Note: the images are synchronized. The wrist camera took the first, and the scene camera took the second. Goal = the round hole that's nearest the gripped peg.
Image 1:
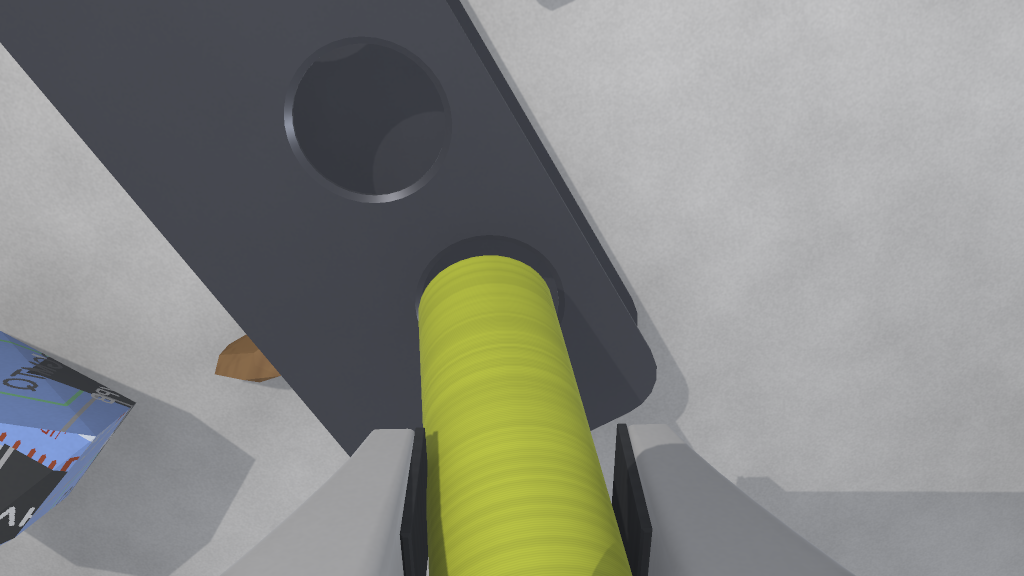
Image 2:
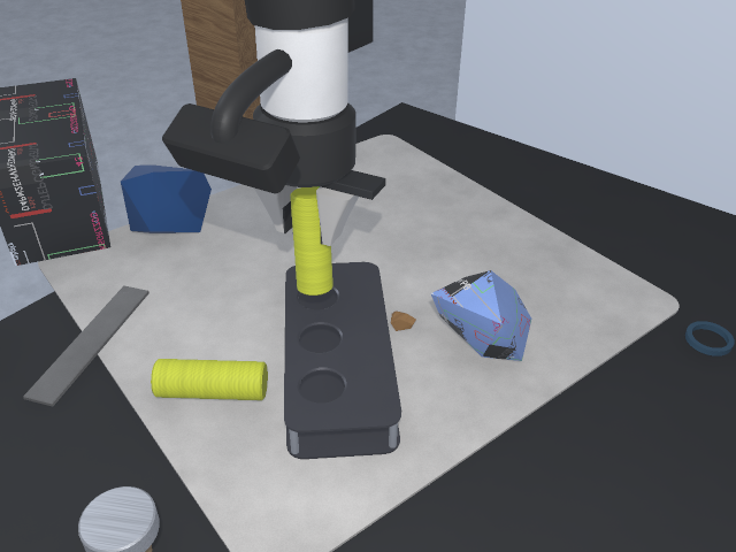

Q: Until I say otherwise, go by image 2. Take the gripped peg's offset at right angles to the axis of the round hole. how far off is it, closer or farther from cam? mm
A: closer, 4.9 mm

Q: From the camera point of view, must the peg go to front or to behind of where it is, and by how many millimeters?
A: To behind, 4.9 mm

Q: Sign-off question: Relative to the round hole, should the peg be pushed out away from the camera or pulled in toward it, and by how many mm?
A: Out away from the camera, 4.9 mm

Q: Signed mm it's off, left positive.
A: 1.9 mm

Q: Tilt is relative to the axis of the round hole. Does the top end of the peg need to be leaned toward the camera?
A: Yes
